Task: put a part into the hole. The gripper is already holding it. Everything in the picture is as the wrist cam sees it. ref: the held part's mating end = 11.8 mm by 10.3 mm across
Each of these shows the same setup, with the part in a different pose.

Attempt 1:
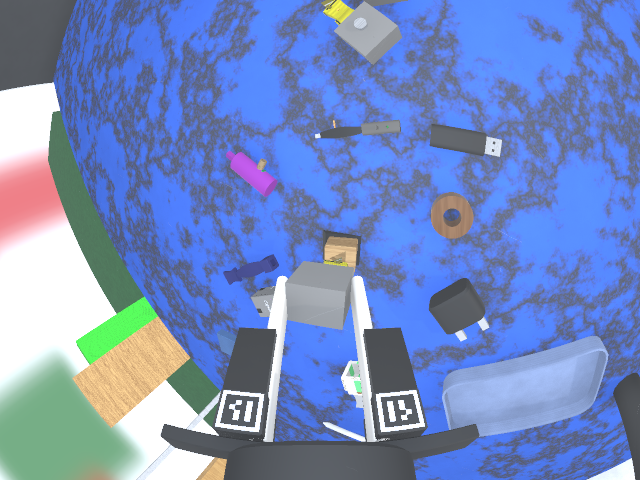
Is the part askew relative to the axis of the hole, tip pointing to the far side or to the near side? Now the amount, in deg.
far side, 4 deg

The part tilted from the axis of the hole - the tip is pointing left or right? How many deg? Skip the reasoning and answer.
right, 5 deg

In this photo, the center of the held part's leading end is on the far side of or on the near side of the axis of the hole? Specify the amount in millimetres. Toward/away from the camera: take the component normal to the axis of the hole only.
near side, 4.9 mm

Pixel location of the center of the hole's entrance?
(339, 259)

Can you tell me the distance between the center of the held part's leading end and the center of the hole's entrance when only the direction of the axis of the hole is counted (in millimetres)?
17.3 mm

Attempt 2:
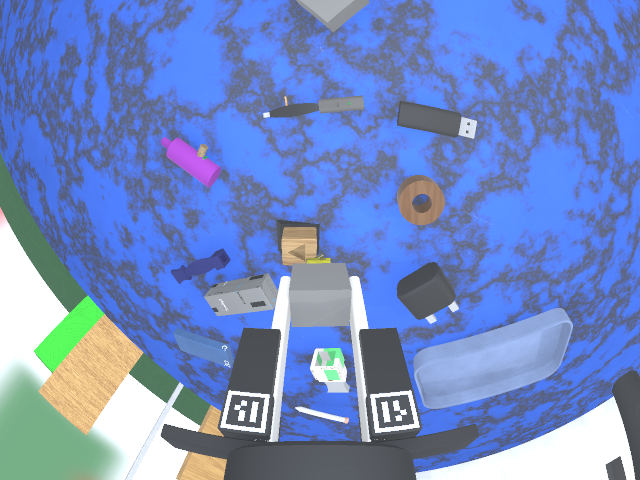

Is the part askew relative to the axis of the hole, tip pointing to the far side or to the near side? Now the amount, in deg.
far side, 9 deg

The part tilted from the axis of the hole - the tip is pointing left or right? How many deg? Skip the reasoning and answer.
right, 1 deg

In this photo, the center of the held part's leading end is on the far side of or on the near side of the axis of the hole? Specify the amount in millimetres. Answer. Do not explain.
far side, 5.5 mm

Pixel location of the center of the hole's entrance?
(299, 252)

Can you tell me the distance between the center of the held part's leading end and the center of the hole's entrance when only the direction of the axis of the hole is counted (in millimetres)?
1.0 mm

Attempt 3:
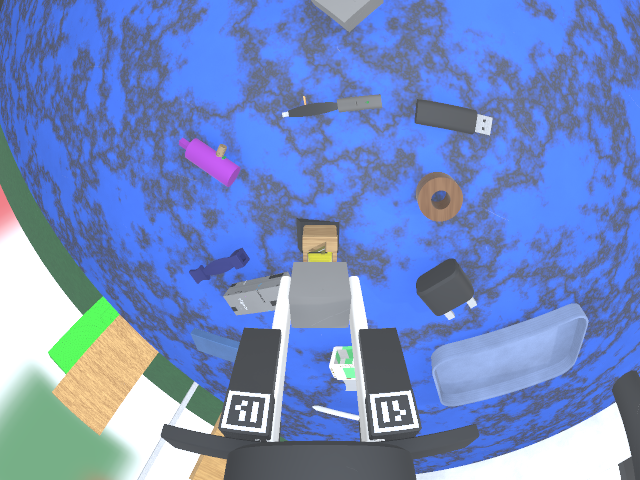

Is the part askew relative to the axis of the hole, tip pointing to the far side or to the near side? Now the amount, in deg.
0 deg

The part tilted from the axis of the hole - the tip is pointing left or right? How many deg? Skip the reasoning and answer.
0 deg

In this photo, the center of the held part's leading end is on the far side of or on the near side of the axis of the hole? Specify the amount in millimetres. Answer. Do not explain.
0.0 mm

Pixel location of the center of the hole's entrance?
(319, 250)

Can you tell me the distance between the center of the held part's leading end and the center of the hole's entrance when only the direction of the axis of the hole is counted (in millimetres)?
2.3 mm

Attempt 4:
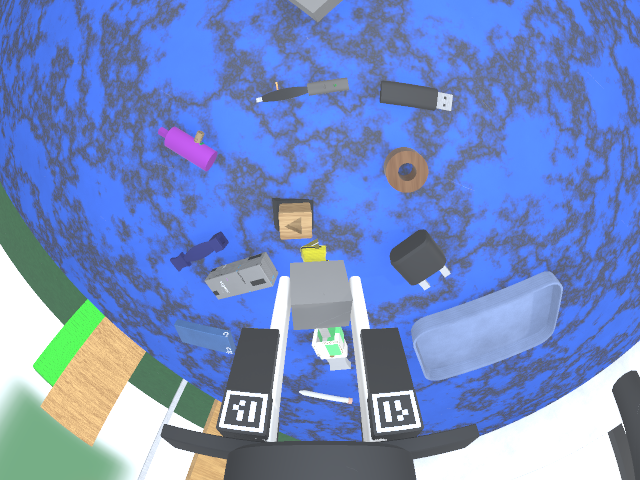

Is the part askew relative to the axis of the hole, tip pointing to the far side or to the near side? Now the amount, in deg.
near side, 8 deg

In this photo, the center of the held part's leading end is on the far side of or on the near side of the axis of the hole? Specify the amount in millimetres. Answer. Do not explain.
far side, 5.2 mm

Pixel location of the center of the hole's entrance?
(295, 226)

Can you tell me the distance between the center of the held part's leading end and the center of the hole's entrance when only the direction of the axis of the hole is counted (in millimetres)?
20.9 mm

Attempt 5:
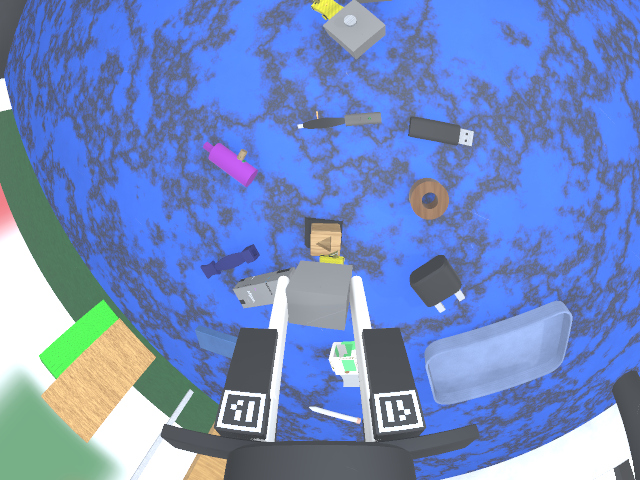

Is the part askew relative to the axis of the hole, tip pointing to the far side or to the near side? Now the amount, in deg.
far side, 1 deg

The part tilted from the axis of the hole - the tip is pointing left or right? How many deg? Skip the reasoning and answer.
right, 11 deg

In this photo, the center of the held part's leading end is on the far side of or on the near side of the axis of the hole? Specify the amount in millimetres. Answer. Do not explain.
near side, 4.2 mm

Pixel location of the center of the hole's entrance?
(325, 244)

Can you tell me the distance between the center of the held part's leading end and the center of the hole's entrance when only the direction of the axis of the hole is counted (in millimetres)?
30.2 mm
